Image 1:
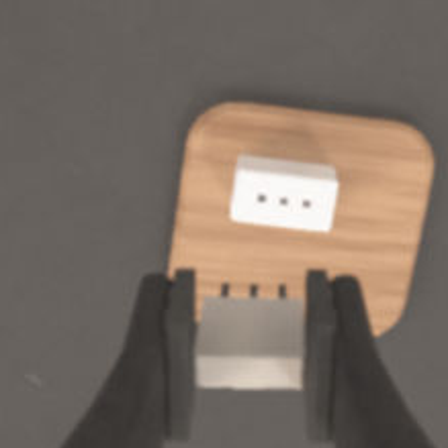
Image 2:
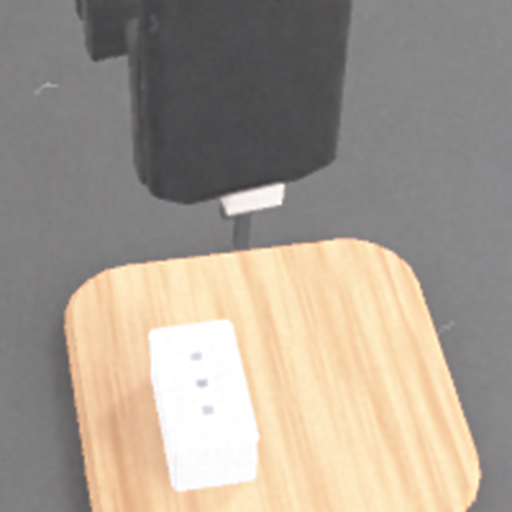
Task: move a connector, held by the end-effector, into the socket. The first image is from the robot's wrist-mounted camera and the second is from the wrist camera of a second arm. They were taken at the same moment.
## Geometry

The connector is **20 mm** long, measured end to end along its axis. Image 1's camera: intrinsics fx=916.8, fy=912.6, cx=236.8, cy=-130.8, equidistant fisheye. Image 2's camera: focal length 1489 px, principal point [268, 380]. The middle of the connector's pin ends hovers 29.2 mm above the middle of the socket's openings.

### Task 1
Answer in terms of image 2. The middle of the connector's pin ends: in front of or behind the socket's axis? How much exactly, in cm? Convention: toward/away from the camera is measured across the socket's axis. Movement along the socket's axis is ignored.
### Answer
0.4 cm in front
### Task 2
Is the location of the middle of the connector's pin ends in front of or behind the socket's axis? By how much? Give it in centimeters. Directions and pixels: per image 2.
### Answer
0.4 cm in front
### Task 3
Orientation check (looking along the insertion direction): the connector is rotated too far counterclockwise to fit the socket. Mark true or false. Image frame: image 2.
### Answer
True
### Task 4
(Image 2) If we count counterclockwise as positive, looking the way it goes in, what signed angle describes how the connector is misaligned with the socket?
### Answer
8°
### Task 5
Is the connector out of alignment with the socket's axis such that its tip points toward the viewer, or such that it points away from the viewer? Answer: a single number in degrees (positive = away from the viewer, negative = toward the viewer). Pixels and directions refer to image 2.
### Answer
+1
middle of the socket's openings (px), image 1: [284, 201]
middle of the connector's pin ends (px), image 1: [254, 287]
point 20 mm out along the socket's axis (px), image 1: [289, 253]
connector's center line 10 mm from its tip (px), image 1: [251, 327]
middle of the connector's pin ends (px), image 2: [227, 215]
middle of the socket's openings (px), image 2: [201, 381]
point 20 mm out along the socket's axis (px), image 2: [202, 249]
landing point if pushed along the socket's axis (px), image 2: [222, 416]
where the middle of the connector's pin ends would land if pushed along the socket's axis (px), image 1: [253, 205]
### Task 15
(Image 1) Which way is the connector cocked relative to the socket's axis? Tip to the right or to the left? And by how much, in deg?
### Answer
2° right
